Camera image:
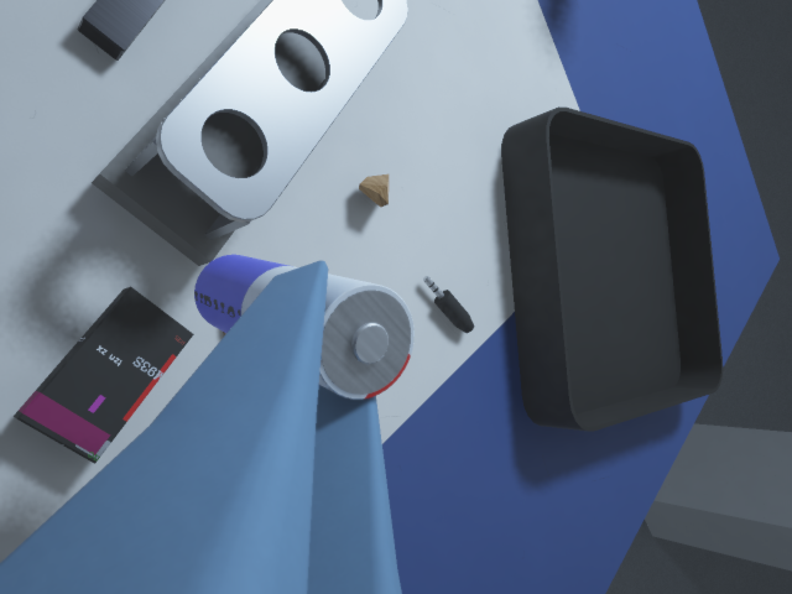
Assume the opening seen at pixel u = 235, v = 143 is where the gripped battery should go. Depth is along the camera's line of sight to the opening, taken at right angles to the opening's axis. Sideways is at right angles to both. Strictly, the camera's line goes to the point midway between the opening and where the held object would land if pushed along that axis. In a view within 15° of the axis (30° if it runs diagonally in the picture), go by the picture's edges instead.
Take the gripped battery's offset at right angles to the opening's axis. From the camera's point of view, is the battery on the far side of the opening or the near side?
The near side
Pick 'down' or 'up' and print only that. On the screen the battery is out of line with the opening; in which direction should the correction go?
up
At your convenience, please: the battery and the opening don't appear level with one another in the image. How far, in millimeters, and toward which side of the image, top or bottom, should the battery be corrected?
Toward the top, 37.5 mm
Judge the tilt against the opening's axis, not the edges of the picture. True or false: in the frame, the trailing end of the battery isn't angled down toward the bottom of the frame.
False
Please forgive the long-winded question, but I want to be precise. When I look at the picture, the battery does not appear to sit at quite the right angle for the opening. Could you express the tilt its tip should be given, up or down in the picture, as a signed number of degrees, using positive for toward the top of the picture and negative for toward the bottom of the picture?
-9.3°
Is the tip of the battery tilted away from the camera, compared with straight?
Yes
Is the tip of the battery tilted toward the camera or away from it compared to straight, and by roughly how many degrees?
Away from the camera, 8.7°
